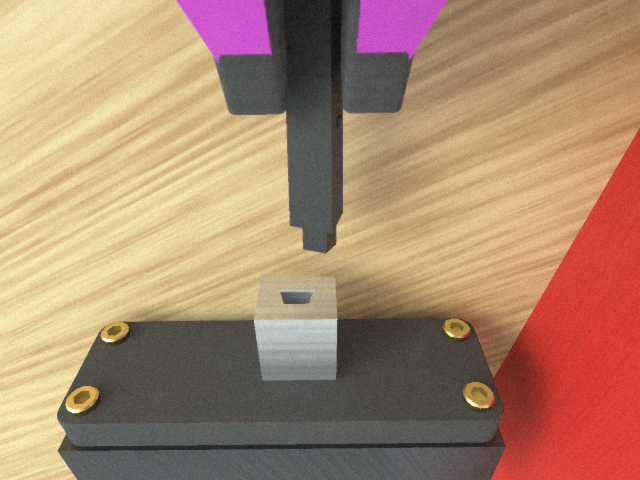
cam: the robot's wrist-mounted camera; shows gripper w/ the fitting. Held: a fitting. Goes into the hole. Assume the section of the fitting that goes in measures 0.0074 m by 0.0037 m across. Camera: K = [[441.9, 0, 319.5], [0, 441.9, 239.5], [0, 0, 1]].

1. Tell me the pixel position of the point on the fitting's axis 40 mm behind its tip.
(314, 46)

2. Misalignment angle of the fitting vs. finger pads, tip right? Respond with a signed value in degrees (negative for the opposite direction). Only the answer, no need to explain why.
0

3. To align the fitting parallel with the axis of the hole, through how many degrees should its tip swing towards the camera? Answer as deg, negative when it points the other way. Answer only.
0

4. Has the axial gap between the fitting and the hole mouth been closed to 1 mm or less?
No

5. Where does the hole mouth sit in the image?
(296, 297)

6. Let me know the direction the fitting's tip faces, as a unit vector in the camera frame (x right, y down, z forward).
[0.01, 0.81, 0.59]

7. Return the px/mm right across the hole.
4.5

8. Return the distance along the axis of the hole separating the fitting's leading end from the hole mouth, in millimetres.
11.5 mm

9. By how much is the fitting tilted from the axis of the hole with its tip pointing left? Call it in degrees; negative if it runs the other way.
0

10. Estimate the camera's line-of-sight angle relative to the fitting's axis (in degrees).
53 degrees

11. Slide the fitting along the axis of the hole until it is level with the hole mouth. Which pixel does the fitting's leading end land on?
(318, 287)

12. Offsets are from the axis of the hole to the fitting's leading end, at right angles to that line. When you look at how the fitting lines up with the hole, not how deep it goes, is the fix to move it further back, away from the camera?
No

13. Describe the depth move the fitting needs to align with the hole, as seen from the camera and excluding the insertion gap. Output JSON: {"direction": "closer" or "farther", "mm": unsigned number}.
{"direction": "closer", "mm": 3.0}

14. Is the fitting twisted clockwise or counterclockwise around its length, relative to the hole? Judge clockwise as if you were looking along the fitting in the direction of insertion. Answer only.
Clockwise

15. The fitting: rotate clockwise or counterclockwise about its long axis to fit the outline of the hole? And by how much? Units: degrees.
Counterclockwise, 18 degrees

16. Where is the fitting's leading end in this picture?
(317, 246)

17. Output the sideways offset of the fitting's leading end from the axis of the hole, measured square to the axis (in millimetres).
5.7 mm
